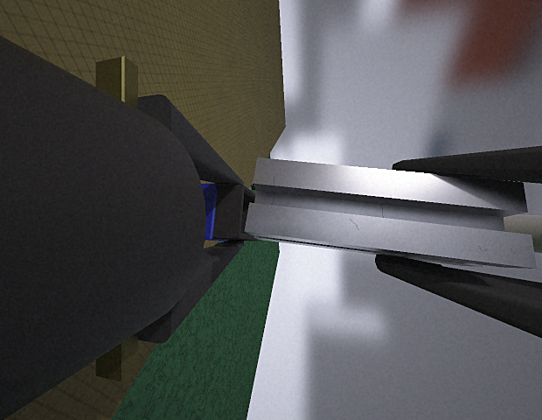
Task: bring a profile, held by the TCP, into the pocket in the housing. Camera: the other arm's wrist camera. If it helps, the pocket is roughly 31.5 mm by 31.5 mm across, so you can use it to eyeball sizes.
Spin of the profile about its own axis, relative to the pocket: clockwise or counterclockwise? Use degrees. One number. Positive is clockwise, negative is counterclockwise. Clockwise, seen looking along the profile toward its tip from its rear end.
3

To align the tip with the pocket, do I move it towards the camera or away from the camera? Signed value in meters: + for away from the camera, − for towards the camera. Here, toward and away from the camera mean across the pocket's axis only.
0.0682

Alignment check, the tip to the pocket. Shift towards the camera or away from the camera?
away

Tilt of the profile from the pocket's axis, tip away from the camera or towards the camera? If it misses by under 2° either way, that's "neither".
towards

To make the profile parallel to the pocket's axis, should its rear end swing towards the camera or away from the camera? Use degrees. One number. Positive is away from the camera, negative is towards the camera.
-9

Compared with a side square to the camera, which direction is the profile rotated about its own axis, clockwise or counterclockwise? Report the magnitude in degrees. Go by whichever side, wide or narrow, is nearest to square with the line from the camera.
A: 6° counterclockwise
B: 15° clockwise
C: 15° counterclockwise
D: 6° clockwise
B

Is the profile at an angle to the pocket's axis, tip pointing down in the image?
no

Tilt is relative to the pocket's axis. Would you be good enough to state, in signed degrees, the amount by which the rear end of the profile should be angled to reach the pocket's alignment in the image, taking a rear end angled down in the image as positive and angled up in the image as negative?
-7°

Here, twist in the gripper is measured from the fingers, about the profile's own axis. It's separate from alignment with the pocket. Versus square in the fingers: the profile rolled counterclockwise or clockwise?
clockwise

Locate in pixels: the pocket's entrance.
[251, 215]

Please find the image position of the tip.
[257, 203]

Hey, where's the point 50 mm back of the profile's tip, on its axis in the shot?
[370, 216]

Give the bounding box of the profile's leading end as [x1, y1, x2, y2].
[244, 157, 266, 239]

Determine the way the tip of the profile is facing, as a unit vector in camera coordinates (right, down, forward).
[-0.99, -0.11, 0.09]

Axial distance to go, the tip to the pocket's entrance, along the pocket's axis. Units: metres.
0.0308 m

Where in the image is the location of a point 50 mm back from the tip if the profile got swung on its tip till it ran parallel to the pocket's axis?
[376, 201]

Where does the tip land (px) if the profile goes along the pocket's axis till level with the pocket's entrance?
[198, 204]
